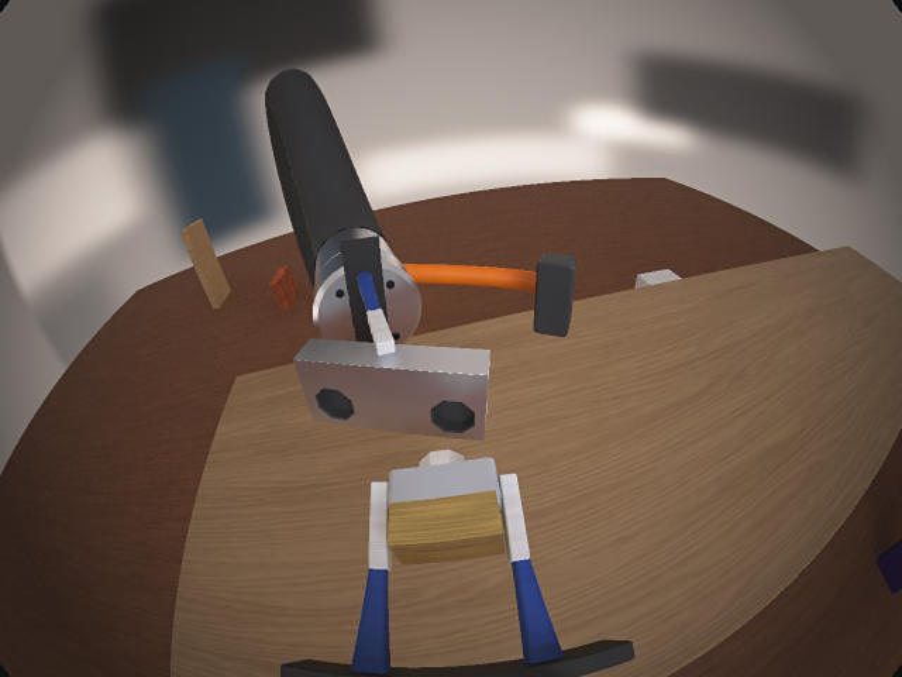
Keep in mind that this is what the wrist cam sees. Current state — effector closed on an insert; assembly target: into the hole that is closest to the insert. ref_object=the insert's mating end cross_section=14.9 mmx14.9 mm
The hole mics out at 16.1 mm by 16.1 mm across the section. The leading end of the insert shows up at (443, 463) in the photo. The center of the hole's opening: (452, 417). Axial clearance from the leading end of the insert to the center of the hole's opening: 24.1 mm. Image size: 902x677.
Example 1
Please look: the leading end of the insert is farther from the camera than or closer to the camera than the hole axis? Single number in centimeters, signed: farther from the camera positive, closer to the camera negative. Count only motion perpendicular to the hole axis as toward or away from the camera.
-0.16
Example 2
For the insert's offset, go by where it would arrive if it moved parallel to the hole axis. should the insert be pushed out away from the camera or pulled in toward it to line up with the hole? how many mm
pushed out away from the camera, 1.6 mm
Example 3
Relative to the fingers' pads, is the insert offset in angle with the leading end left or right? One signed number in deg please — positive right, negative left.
0.0
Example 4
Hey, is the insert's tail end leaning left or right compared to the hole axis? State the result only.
Right
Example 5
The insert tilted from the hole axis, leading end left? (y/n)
Yes
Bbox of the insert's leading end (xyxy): [421, 449, 464, 475]
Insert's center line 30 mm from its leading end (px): (448, 543)
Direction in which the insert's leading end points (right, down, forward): [-0.07, -0.53, 0.85]
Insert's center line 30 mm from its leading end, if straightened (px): (426, 542)
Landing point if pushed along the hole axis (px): (452, 414)
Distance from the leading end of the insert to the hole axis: 0.17 cm
